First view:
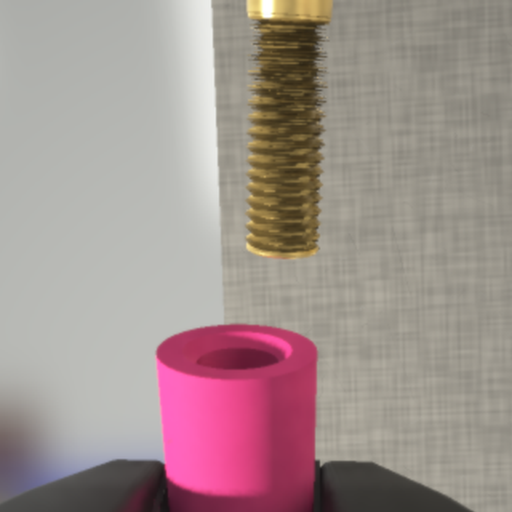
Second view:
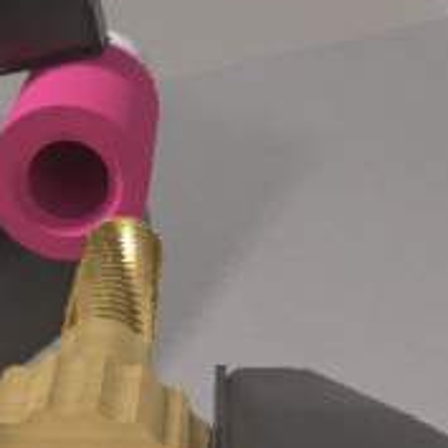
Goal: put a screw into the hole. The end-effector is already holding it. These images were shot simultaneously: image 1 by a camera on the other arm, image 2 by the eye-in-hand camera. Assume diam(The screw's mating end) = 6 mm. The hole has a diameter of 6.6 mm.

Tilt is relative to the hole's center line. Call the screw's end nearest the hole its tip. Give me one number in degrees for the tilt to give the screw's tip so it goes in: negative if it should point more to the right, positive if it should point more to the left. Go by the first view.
-2°

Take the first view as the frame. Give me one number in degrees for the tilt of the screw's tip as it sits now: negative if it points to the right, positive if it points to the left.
+2°

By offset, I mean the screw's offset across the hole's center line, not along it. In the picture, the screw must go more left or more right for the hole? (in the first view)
More left

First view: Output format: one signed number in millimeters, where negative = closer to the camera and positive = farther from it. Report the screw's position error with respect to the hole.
4

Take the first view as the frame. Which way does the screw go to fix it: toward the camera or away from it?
Toward the camera, 4 mm.

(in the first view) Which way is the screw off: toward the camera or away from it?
Away from the camera, 4 mm.
